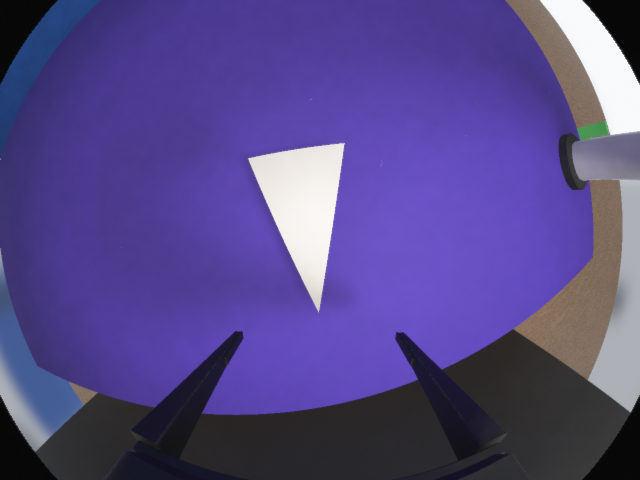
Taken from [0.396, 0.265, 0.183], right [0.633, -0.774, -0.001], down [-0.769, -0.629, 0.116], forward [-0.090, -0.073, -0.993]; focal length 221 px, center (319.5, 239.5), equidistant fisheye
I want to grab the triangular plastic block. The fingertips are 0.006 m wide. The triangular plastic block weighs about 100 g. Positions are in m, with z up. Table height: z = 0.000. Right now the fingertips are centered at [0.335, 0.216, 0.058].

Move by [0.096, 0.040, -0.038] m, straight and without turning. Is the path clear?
No
